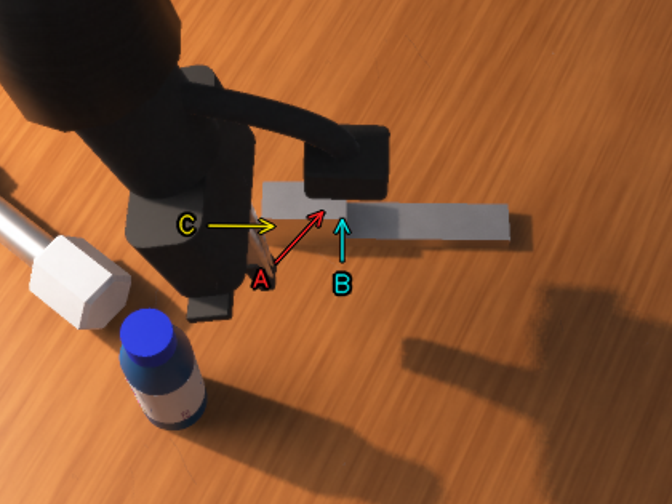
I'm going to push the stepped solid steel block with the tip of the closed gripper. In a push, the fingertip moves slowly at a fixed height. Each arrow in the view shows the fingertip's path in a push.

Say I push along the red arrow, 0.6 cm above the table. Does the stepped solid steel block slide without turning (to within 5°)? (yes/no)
no
